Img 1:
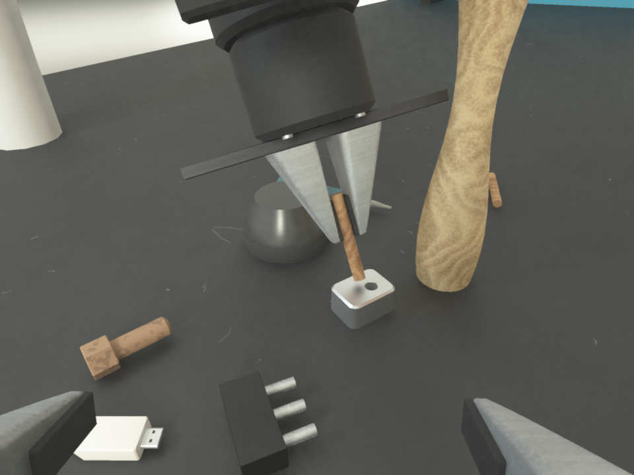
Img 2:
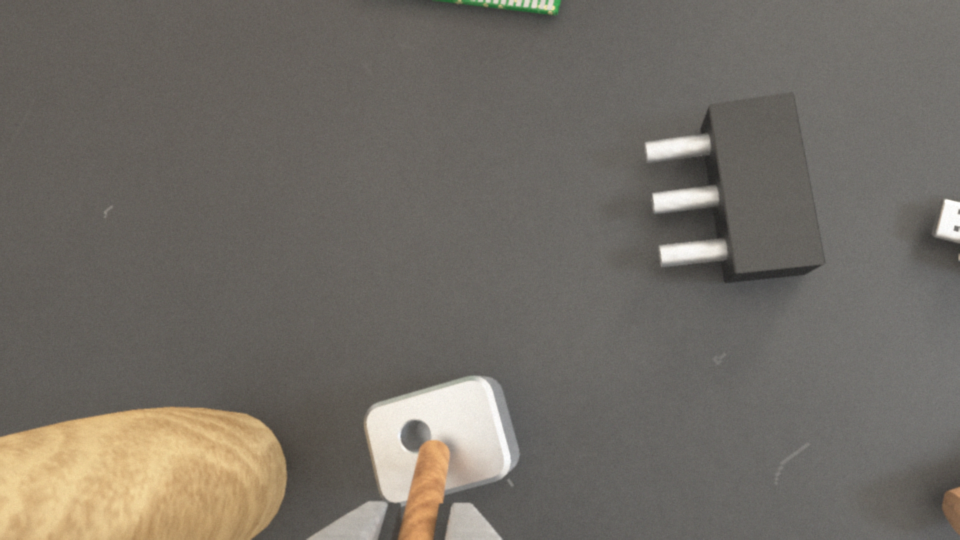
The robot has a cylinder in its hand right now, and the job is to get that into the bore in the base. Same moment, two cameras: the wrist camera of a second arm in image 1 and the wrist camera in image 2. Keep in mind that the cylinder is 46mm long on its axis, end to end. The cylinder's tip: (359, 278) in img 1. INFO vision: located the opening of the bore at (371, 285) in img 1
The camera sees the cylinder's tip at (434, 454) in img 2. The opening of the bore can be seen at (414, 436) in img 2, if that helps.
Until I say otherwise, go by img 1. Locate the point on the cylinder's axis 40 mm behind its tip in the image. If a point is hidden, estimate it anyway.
(339, 205)

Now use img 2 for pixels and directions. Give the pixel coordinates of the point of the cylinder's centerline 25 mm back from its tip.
(419, 531)

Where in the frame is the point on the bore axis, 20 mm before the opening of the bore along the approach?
(382, 444)

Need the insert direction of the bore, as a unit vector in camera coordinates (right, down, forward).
[0.19, 0.18, 0.97]

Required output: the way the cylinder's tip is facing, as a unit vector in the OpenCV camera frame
[0.03, -0.23, 0.97]

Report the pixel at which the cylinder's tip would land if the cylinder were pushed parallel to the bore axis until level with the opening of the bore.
(439, 452)

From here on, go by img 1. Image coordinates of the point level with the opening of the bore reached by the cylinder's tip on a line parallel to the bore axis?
(359, 284)

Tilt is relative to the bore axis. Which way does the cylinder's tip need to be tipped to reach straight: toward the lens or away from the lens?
Away from the lens, by 18°.

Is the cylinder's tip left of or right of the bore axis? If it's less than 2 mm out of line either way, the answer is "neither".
Left

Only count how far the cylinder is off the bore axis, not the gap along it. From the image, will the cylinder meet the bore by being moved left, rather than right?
No

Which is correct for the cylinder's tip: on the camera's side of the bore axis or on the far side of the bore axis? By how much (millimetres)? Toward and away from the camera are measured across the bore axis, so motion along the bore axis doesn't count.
Far side, 0.6 mm

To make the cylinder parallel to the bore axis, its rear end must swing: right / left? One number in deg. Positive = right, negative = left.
17

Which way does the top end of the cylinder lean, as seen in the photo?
Left

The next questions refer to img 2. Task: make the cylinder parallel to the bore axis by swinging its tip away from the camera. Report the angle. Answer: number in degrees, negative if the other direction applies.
-1

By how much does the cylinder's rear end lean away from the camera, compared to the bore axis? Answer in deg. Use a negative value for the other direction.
-1
